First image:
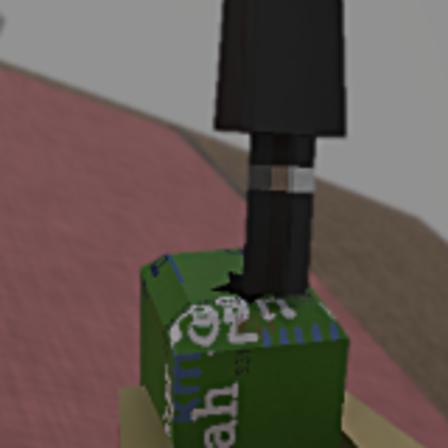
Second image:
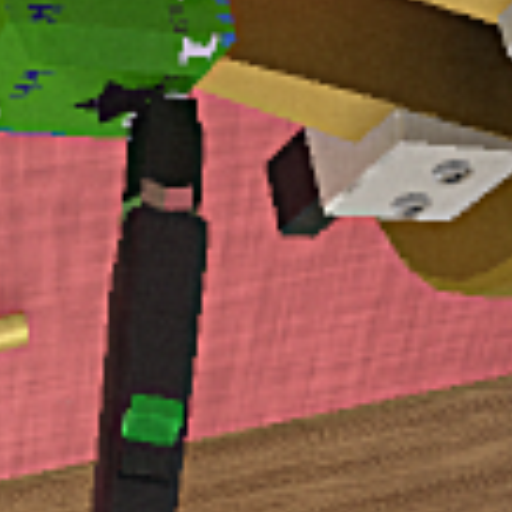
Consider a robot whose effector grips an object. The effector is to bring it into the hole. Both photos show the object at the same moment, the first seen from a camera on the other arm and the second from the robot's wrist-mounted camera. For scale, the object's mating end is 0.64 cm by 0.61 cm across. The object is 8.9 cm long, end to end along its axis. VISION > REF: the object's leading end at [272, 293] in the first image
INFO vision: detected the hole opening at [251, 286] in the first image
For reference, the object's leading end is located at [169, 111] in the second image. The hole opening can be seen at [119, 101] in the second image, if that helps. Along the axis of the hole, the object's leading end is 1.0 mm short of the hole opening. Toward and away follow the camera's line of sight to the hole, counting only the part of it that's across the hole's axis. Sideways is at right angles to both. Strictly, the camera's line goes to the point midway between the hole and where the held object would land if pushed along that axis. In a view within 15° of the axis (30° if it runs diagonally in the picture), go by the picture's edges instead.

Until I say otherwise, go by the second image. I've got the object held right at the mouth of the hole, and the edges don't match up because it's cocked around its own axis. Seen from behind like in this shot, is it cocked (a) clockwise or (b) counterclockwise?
b

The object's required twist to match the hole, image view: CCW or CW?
CW

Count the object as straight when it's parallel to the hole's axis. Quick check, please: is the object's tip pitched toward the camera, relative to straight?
No

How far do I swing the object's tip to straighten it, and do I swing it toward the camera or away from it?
14°, toward the camera

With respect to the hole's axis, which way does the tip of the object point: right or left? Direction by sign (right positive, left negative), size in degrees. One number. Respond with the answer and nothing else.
+12

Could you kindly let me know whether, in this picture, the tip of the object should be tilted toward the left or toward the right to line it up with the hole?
The tip should be tilted toward the left.
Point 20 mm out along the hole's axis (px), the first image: [255, 81]
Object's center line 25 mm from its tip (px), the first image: [283, 21]
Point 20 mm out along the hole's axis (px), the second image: [158, 328]
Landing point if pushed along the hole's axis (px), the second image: [167, 100]
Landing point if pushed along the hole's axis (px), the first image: [271, 303]
